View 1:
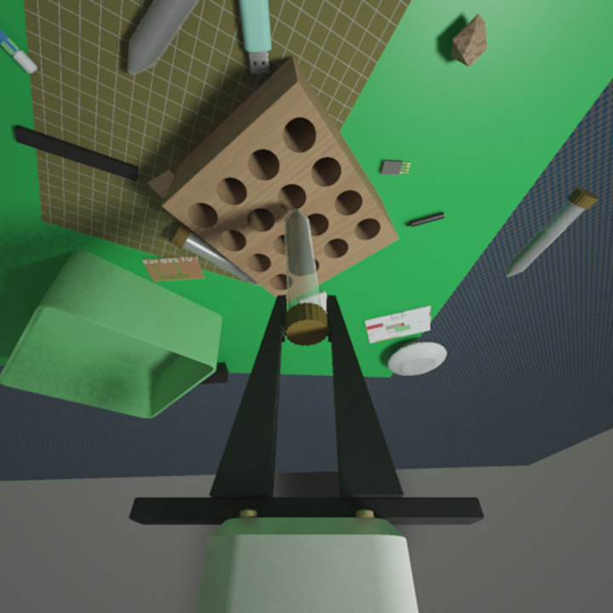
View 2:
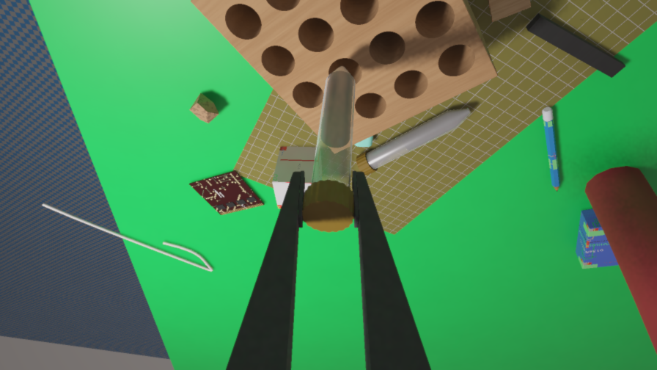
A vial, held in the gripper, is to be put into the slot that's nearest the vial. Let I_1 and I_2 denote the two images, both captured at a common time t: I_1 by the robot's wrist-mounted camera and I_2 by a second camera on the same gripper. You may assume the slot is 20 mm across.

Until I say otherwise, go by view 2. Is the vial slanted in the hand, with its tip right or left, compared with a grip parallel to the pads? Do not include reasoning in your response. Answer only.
right
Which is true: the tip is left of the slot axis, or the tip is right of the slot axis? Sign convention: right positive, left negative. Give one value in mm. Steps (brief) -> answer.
Tip at (341, 69), slot at (345, 73)
Gap along the axis ≈ 6.6 mm
Pushed straight in, it lands at (342, 63)
Its miss has a component of 3.7 px left
Scale that way ≈ 1.7 px/mm
Offset = 3.7 / 1.7 = 2.2 mm
Answer: -2.2
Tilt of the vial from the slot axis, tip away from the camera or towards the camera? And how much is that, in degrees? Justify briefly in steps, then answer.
If it were straight, the vial would be seen about 32° from end-on
It's seen about 32° from end-on
Its rear end leans 32 - 32 = 0°
Answer: 0°
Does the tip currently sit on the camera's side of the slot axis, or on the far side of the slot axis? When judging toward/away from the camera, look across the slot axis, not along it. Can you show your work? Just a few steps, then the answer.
View 2: tip at (341, 69), slot at (345, 73)
View 1: tip at (295, 211), slot at (291, 197)
Let g be the gap along the axis, d the offset away from view 2's camera, and s the offset to the right in view 2
s ≈ -2.2 mm
In view 2 it looks -2.0 mm out along the axis: 0.53 g + 0.85 d + 0.01 s = -2.0
In view 1 it looks 9.0 mm out along the axis: 0.49 g - 0.87 d - 0.09 s = 9.0
Solving: g = 6.6 mm, d = -6.4 mm
Answer: camera's side
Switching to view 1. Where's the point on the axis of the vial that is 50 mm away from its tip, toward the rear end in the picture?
(299, 257)
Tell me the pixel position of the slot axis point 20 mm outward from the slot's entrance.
(293, 213)
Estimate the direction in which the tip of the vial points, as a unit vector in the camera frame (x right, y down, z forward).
[-0.08, -0.74, 0.67]
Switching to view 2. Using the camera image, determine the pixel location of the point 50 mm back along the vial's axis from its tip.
(336, 125)
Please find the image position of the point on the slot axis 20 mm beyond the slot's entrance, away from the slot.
(343, 93)
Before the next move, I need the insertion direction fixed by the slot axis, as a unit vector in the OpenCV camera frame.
[0.08, -0.75, 0.66]
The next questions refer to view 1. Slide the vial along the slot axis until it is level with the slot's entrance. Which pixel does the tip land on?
(294, 206)
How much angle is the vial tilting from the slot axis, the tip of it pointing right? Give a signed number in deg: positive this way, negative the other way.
0
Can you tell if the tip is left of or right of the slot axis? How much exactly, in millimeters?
right, 1.5 mm
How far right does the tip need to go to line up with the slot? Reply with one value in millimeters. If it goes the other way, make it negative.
-1.5
